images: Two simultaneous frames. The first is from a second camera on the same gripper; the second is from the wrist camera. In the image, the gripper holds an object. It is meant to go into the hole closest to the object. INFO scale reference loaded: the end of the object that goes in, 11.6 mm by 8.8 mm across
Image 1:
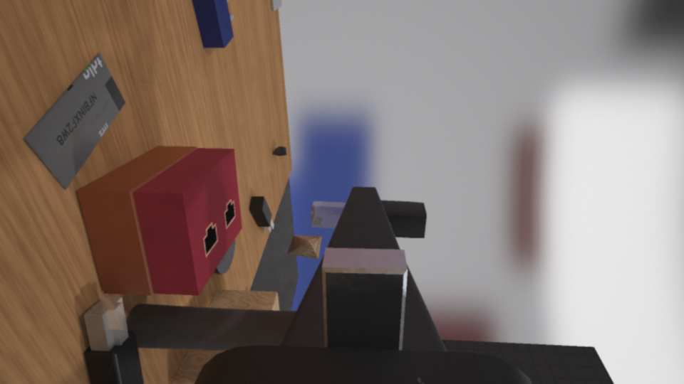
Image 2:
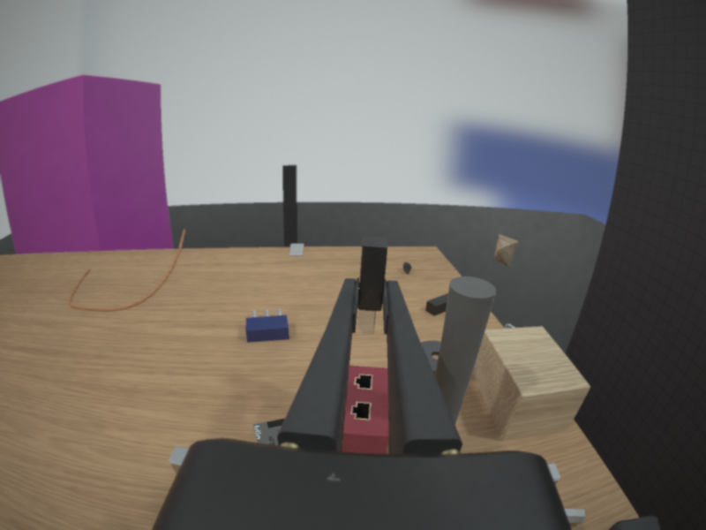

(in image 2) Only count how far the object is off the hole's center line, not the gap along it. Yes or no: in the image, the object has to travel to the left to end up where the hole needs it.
No

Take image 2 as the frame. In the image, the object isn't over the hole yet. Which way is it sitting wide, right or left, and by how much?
Left, 1.0 mm
